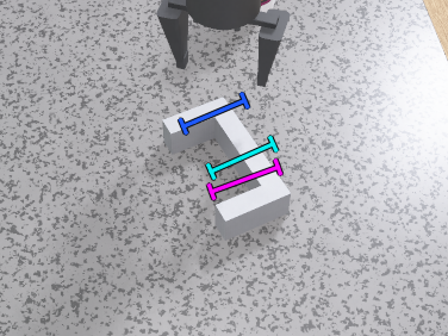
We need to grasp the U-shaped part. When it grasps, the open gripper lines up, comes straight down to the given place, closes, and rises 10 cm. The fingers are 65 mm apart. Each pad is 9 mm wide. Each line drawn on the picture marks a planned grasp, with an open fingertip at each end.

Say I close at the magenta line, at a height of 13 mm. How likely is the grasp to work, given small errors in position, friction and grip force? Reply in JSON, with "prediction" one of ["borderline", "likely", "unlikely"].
{"prediction": "likely"}
